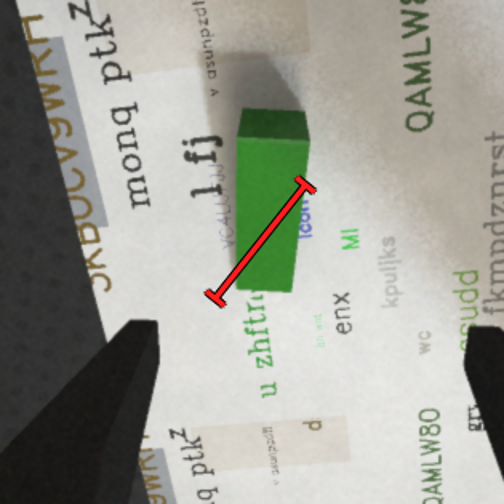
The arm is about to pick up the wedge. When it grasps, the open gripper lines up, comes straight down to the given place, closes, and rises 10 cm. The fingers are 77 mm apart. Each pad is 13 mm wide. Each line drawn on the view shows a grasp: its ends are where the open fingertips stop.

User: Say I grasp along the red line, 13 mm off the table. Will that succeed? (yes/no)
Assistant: no
